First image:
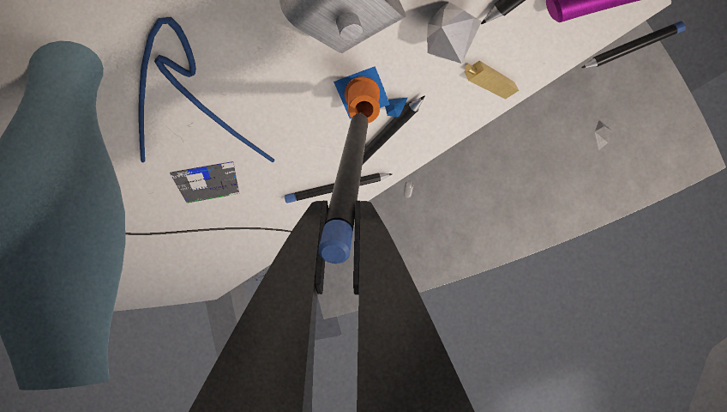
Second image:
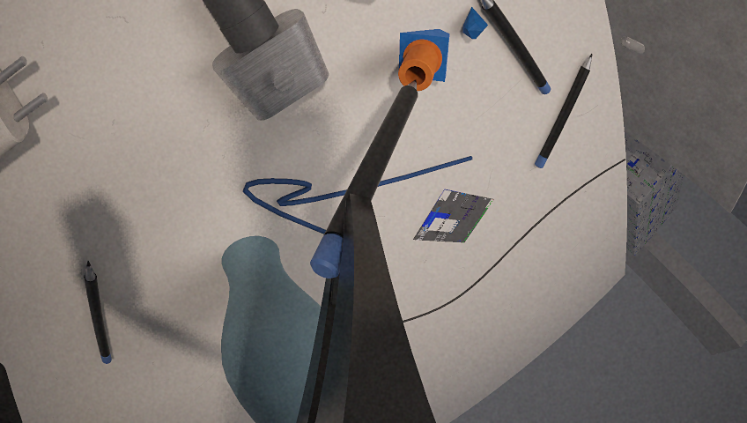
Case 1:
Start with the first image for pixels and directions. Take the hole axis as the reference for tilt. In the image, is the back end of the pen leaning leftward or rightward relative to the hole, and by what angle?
Leftward, 6°
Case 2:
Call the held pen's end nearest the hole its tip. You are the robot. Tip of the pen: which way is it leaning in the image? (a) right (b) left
a
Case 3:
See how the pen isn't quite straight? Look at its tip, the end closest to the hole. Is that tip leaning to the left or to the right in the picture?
Right
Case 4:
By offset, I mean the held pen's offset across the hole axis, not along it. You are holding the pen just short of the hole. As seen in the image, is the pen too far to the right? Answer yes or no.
No
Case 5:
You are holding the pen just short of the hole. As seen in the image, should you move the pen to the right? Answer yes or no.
Yes
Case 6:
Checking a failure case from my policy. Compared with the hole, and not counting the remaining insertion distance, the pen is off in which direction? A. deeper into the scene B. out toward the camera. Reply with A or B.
A
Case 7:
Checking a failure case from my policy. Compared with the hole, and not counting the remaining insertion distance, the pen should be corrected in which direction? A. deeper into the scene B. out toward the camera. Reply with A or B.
B
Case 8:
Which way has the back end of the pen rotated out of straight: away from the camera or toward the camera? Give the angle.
Toward the camera, 3°
